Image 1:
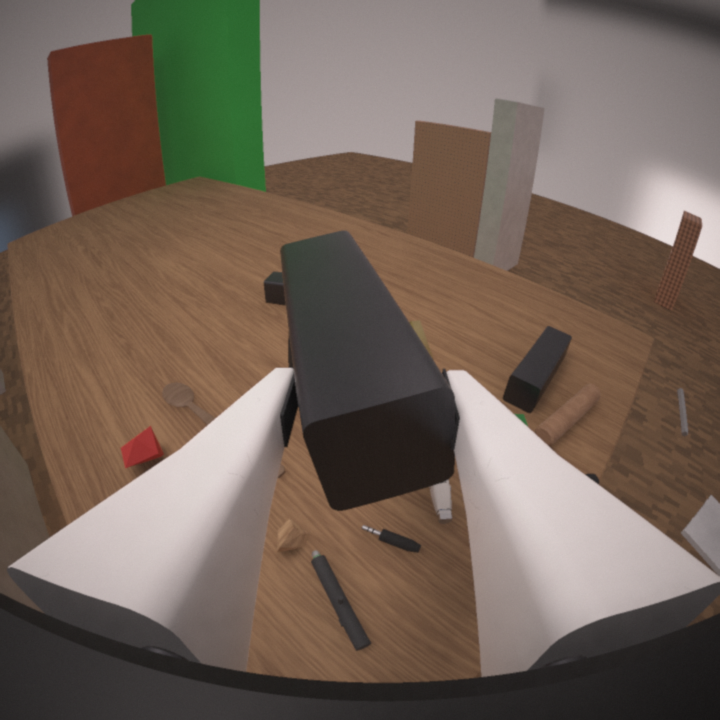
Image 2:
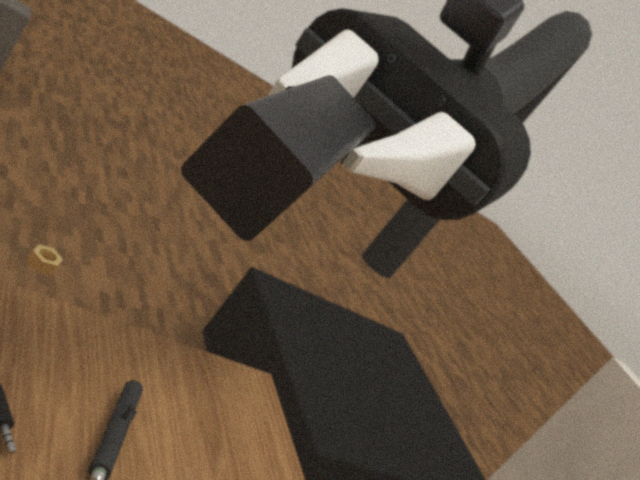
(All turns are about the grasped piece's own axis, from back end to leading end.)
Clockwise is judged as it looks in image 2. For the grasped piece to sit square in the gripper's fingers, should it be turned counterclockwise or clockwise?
Counterclockwise

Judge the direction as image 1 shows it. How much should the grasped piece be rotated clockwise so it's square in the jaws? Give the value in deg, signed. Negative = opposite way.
9.1

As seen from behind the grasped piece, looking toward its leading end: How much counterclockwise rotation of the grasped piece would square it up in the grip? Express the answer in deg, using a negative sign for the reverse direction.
-9.1

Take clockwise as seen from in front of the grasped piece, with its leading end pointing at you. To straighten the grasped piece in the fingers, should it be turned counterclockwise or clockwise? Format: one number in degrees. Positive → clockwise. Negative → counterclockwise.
-9.1
